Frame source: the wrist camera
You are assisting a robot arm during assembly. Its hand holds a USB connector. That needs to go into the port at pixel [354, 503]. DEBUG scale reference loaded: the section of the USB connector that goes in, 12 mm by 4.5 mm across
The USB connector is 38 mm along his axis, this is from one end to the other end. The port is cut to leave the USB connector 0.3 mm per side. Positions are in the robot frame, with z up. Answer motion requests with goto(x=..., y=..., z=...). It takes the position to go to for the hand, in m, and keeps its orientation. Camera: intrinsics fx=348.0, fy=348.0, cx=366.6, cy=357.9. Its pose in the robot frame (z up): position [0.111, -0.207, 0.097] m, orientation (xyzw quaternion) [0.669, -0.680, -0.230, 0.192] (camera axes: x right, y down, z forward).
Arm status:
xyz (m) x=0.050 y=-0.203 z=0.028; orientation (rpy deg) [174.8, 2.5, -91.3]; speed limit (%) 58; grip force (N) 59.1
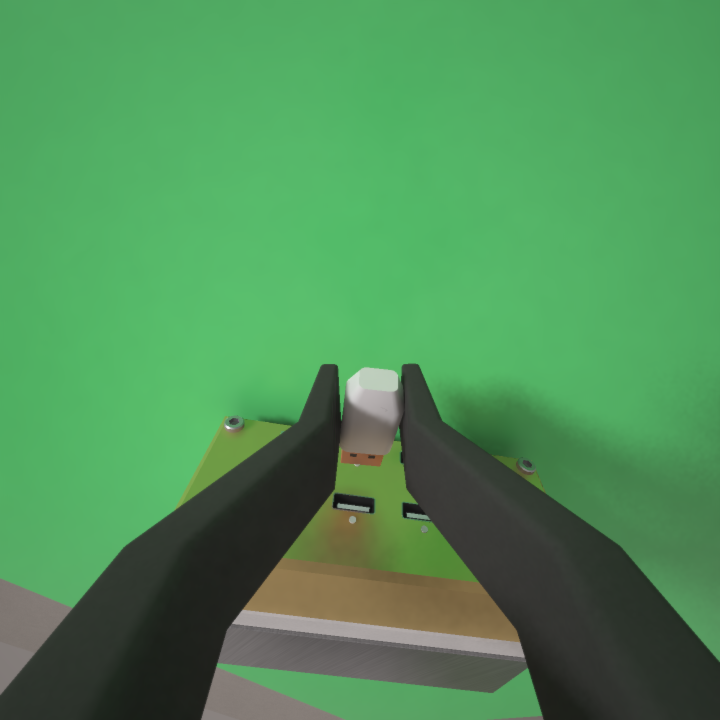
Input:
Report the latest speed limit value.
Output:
58%
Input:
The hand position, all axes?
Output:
x=0.050 y=-0.203 z=0.028
